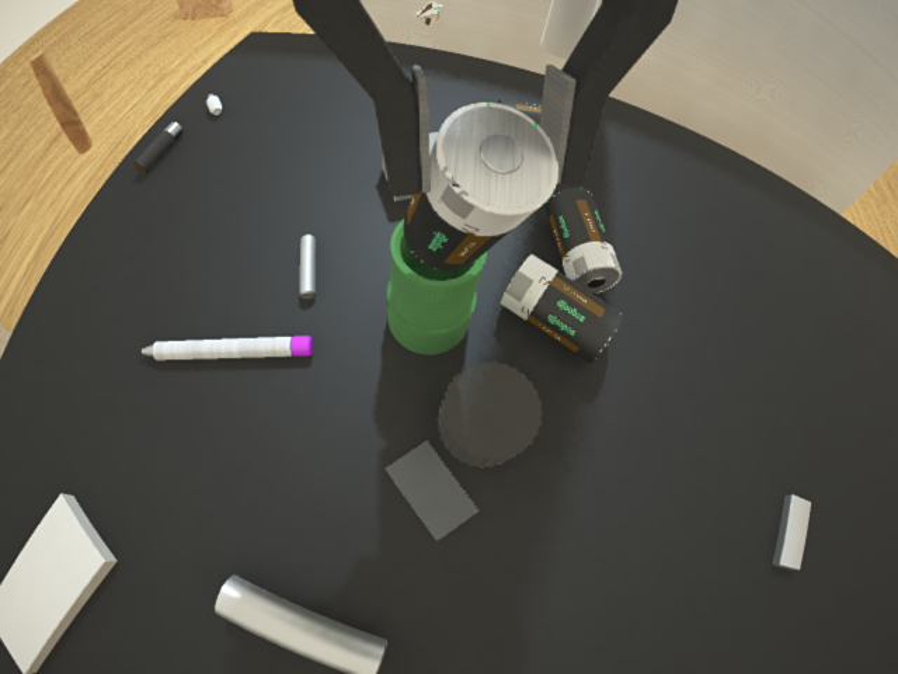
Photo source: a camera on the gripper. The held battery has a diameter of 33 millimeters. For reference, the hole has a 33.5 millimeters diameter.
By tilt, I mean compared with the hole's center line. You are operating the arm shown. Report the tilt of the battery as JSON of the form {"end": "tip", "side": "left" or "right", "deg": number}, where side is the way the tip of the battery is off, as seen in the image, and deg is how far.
{"end": "tip", "side": "left", "deg": 9.6}
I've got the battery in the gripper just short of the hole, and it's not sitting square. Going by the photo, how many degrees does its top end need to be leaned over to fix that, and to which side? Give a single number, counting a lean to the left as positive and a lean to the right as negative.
9.6°
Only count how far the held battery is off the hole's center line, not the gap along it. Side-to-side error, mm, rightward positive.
1.7 mm
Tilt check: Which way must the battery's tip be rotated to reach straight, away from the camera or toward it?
The tip must be rotated 18.5° toward the camera.
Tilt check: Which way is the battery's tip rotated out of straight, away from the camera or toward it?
The tip is rotated 18.5° away from the camera.
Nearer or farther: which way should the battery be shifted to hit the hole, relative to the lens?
Farther
